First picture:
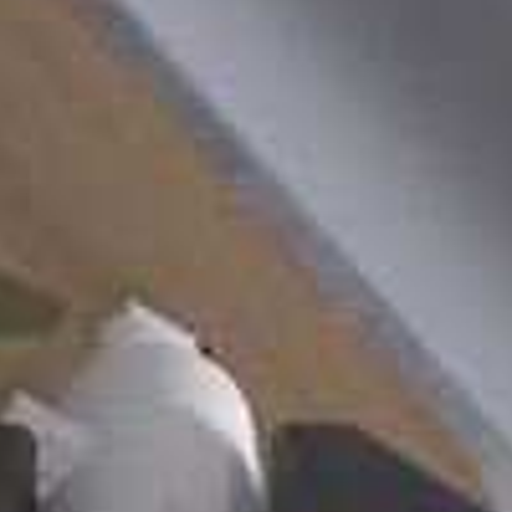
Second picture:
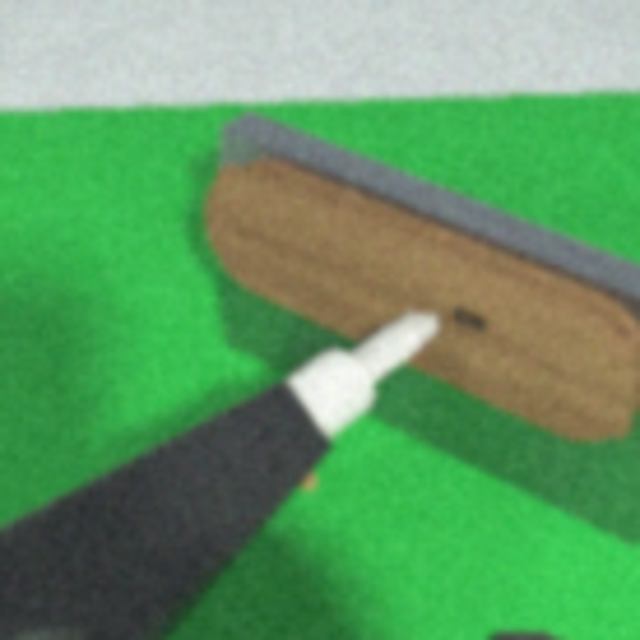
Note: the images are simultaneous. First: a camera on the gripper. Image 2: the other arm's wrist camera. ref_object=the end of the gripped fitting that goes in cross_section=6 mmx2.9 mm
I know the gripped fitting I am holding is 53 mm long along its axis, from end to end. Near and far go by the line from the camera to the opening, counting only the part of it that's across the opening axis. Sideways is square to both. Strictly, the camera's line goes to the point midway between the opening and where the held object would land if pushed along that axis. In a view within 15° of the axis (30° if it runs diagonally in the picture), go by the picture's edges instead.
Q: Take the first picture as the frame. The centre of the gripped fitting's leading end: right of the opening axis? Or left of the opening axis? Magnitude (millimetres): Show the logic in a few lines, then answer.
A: Leading end at [153, 334], opening at [194, 371]
Gap along the axis ≈ 6.8 mm
Pushed straight in, it lands at [153, 310]
Its miss has a component of 39.0 px left
Scale that way ≈ 13.09 px/mm
Offset = 39.0 / 13.09 = 3.0 mm
Answer: 3.0 mm left
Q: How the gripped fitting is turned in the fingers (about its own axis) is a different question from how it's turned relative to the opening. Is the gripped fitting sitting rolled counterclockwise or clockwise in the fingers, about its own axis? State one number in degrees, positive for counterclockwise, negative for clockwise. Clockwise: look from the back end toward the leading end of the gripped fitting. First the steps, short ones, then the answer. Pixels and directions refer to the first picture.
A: Across its leading end, its midline runs from [117, 314] to [188, 354]
Square in the fingers, that would run from [112, 334] to [194, 334]
So it's rolled about 31° clockwise
Answer: -31
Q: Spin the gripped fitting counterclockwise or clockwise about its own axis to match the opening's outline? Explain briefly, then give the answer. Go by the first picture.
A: Across its leading end, its midline runs from [117, 314] to [188, 354]
Matched to the opening, that would run from [126, 304] to [180, 364]
So it's rolled about 19° counterclockwise
Answer: Clockwise
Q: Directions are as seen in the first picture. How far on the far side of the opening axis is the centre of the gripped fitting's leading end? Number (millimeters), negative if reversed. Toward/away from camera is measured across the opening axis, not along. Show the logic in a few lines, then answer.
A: The first picture: leading end at [153, 334], opening at [194, 371]
The second picture: leading end at [424, 321], opening at [470, 319]
Let g be the gap along the axis, d the offset away from the first picture's camera, and s the offset to the right in the first picture
s ≈ -3.0 mm
In the first picture it looks -2.9 mm out along the axis: 0.28 g + 0.96 d + 0.03 s = -2.9
In the second picture it looks 6.7 mm out along the axis: 0.71 g + 0.03 d - 0.71 s = 6.7
Solving: g = 6.6 mm, d = -4.9 mm
Answer: -4.9
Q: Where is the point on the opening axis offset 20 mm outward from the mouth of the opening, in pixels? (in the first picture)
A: [199, 456]
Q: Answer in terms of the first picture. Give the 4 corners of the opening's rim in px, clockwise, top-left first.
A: [146, 354], [183, 323], [241, 389], [205, 419]
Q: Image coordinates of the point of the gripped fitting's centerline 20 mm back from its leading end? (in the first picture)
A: [153, 416]
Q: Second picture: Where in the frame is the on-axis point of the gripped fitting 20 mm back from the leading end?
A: [358, 371]
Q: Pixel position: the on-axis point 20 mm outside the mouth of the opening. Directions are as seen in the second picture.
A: [406, 369]
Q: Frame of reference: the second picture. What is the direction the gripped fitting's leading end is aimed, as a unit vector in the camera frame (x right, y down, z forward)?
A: [0.63, -0.47, 0.62]
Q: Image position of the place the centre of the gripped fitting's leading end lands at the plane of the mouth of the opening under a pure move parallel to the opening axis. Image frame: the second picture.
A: [445, 305]
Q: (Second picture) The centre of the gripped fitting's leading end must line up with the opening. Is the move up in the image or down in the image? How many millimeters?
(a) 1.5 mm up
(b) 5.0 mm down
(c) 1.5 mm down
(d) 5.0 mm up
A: b
